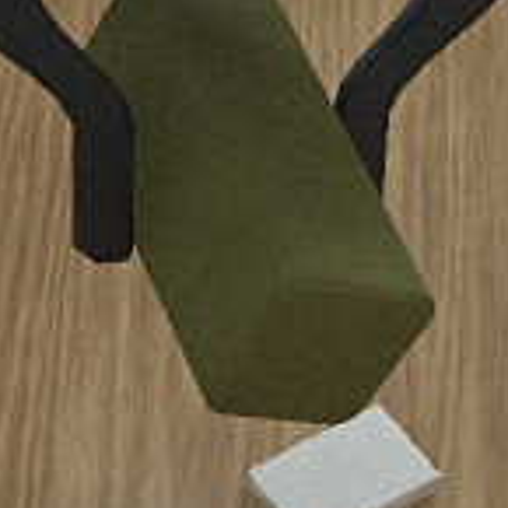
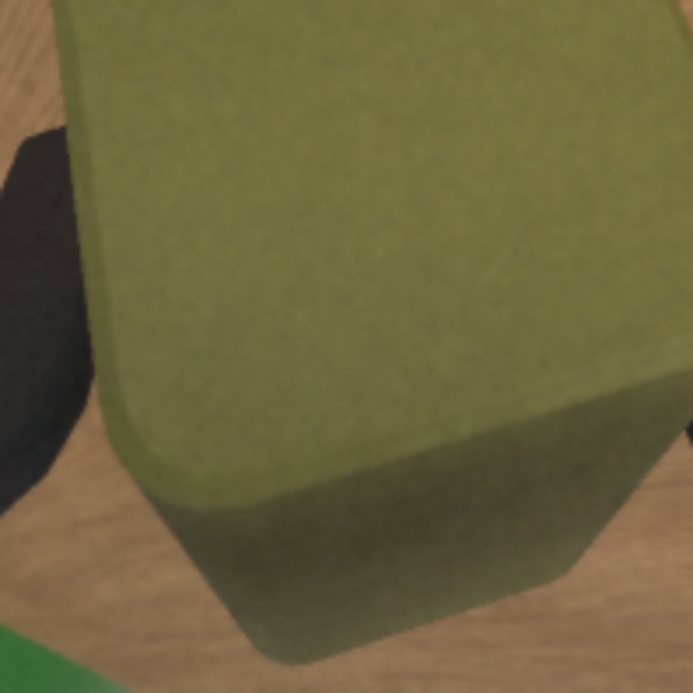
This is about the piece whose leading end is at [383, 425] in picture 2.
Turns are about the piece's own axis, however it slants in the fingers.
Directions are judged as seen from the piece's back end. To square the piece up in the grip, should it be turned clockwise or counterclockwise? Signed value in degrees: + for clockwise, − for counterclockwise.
17
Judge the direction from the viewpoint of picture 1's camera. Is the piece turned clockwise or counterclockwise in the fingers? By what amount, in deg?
17 degrees clockwise
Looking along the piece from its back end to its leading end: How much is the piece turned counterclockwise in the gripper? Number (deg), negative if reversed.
17
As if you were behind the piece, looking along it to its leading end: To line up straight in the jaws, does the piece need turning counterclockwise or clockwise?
Clockwise
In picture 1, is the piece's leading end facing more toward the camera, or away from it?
Toward
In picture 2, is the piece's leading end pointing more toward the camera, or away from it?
Away
